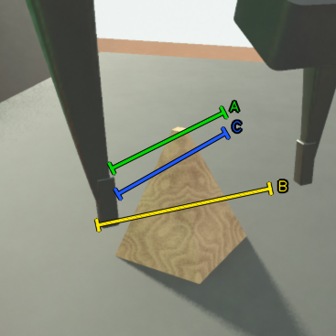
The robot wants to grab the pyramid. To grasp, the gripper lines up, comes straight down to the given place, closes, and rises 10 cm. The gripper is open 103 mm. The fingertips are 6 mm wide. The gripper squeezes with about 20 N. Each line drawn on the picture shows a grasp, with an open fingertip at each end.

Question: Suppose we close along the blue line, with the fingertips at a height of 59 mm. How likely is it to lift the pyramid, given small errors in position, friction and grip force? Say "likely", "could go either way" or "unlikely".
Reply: likely
